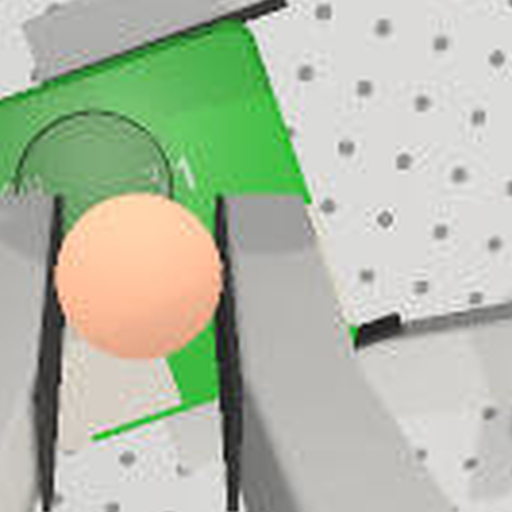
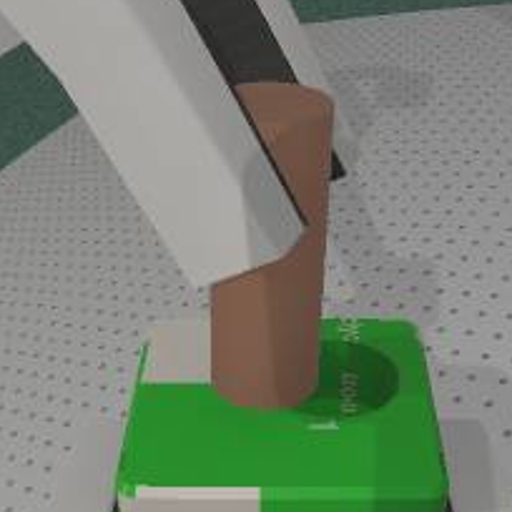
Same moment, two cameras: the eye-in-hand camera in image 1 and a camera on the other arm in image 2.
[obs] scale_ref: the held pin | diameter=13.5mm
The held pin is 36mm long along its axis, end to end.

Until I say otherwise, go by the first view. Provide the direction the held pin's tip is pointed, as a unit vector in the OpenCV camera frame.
[-0.03, 0.06, 1.00]
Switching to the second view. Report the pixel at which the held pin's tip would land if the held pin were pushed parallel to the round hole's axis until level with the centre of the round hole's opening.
(264, 386)
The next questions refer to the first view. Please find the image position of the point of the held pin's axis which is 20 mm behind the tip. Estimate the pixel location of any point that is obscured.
(139, 270)
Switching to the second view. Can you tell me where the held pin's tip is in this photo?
(264, 377)
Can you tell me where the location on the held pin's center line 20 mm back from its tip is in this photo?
(268, 236)
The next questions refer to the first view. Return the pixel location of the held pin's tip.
(139, 263)
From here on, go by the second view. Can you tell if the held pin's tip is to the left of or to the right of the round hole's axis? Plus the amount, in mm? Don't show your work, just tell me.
8.9 mm left
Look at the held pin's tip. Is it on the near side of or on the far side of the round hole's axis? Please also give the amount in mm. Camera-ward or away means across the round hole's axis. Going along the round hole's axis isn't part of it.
2.2 mm to the near side
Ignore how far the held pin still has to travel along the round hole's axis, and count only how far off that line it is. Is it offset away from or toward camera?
Toward
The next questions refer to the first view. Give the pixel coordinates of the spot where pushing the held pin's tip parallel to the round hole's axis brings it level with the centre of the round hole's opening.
(139, 262)
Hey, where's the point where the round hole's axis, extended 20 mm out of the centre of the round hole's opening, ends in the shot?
(90, 192)
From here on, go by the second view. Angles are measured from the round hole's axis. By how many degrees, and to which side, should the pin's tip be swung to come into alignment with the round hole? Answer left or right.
1.8 degrees, right
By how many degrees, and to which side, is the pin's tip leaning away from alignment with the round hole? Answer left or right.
1.8 degrees, left
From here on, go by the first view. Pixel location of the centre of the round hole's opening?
(93, 190)
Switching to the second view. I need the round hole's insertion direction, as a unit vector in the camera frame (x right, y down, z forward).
[0.00, 0.80, 0.60]
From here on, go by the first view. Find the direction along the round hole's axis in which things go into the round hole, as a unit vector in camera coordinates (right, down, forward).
[-0.05, 0.03, 1.00]
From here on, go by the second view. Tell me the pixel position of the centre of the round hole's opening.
(334, 376)
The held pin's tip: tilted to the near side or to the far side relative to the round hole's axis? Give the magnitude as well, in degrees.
0.5° to the near side
